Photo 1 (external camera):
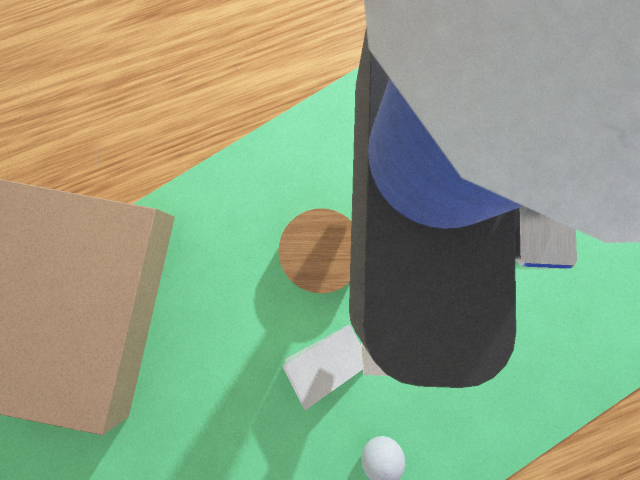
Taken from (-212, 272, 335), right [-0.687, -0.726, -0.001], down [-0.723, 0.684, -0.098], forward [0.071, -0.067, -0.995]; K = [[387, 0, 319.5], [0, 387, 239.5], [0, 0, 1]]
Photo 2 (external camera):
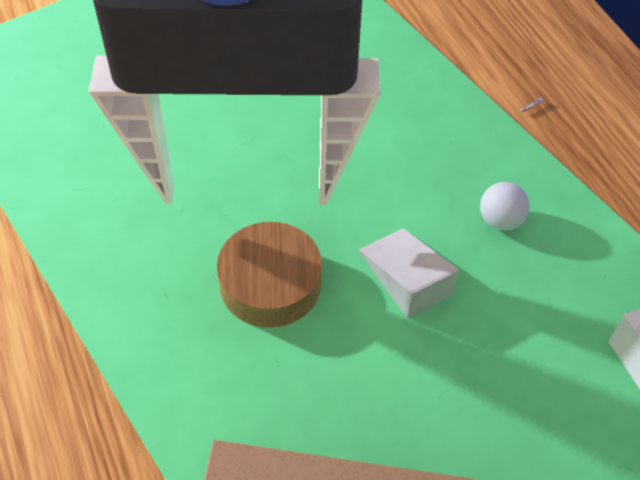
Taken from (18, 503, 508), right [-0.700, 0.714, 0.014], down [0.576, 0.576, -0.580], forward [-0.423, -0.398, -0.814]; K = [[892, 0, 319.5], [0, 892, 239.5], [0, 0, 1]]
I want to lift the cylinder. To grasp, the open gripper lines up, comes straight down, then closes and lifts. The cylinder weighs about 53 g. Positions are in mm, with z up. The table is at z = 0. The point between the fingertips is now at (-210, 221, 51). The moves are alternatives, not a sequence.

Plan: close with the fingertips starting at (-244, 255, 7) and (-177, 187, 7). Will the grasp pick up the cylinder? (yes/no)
no

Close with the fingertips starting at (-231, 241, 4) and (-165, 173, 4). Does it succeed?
No

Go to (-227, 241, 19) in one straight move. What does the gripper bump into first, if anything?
Nothing
